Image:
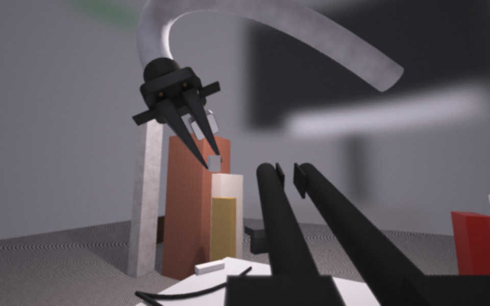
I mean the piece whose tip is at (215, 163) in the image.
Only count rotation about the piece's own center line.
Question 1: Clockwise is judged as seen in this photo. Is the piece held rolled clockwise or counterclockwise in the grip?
Clockwise

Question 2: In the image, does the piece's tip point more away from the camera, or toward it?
Toward
